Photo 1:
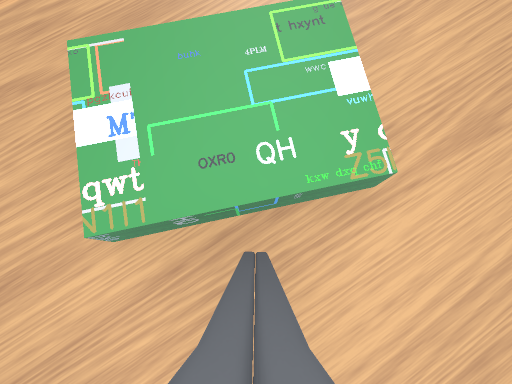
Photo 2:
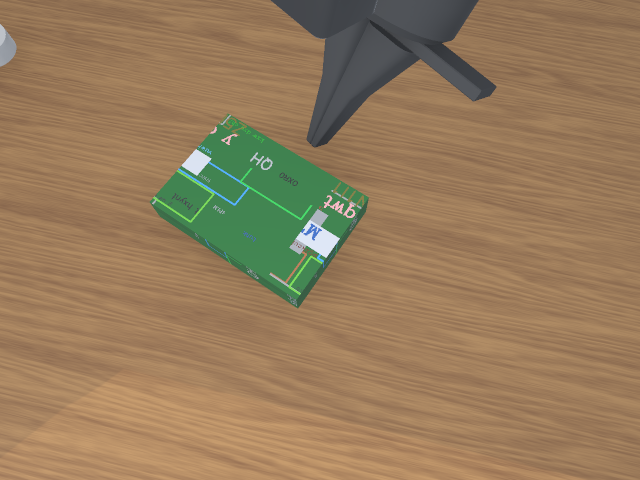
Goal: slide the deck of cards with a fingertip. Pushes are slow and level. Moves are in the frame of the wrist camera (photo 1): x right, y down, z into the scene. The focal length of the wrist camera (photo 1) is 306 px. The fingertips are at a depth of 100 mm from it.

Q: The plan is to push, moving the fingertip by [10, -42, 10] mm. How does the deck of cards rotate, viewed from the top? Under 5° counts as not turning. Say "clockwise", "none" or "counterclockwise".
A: counterclockwise

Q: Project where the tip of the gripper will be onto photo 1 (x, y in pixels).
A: [283, 142]

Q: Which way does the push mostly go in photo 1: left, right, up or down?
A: up
